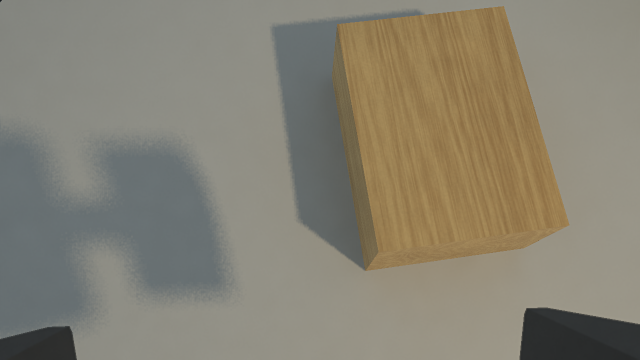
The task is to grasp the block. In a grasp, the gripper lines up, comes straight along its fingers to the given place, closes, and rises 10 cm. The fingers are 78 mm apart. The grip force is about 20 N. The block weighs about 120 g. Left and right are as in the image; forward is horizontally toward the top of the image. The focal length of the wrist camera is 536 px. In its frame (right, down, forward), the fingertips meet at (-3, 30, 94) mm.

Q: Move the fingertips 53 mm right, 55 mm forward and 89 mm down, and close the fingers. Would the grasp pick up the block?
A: Yes

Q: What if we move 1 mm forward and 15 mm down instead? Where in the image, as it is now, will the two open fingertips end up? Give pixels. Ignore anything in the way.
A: (107, 350) and (493, 334)
